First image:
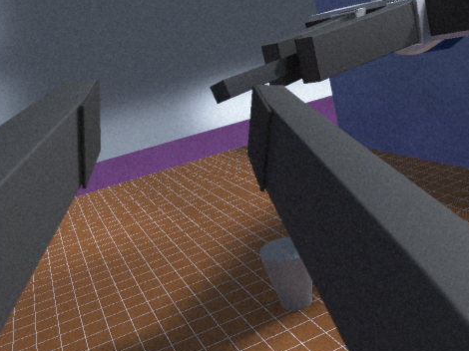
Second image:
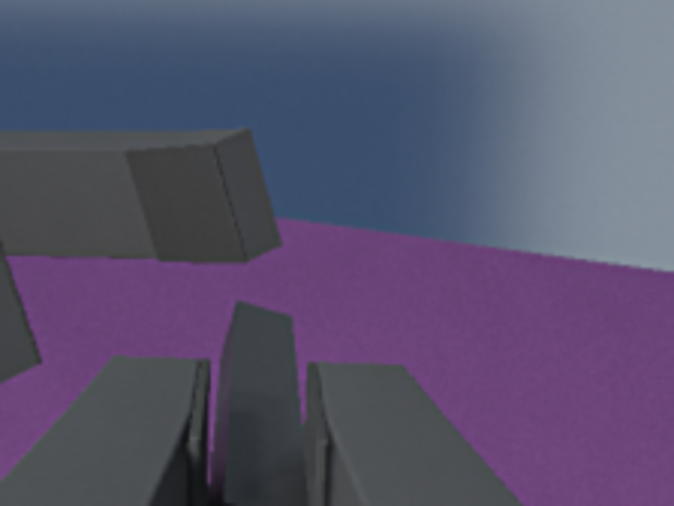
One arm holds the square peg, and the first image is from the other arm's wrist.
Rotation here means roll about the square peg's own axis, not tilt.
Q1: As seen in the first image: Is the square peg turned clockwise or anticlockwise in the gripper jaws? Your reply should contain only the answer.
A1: Anticlockwise

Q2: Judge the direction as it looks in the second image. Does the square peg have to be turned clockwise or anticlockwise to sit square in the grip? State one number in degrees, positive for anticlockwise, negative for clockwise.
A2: 15

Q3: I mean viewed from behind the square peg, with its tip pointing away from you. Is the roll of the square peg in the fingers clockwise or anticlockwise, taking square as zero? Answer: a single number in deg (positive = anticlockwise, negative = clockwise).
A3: -15

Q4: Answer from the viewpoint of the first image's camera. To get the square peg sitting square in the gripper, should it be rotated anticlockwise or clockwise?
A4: Clockwise
